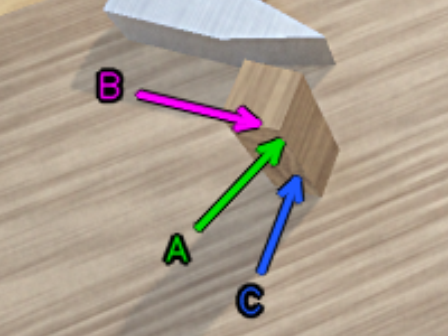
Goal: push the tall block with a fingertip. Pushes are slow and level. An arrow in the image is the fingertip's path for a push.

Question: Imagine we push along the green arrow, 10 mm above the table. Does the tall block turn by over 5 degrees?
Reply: Yes
